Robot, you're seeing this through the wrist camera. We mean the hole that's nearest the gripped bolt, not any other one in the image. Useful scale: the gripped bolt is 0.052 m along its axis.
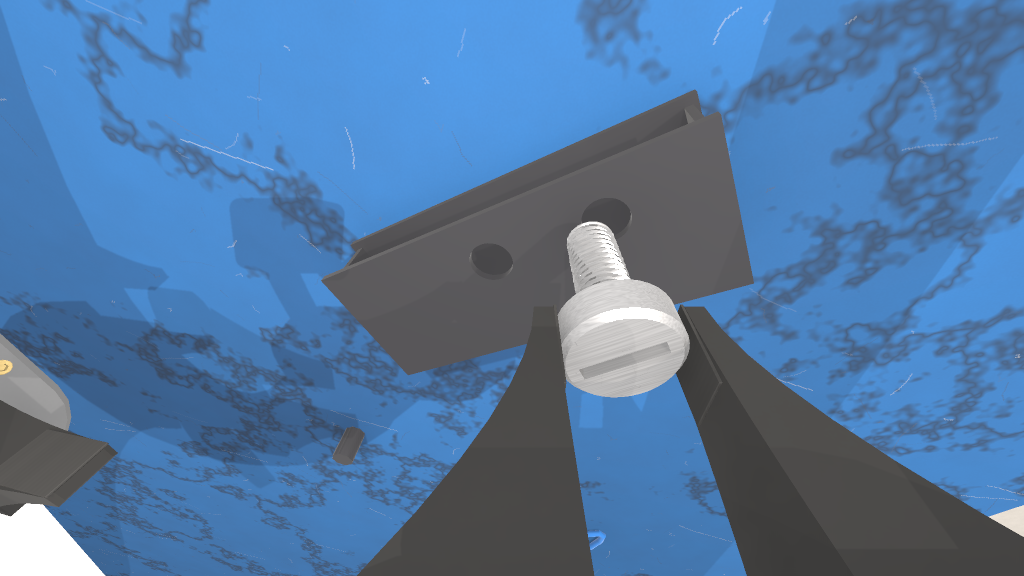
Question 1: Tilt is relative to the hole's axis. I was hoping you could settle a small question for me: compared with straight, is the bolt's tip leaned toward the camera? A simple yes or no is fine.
Yes
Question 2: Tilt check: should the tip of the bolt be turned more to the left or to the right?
right
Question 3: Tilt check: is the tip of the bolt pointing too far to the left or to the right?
left
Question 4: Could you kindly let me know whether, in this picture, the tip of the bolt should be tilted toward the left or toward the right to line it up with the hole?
The tip should be tilted toward the right.
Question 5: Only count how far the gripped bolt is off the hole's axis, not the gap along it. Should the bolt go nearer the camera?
Yes
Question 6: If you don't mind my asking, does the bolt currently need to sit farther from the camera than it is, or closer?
closer
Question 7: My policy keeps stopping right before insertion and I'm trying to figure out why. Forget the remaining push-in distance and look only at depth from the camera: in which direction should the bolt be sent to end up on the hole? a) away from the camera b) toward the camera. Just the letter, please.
b
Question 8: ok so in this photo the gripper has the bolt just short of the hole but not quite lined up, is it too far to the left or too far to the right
too far to the left
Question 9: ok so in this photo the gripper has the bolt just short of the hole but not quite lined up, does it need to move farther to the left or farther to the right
farther to the right
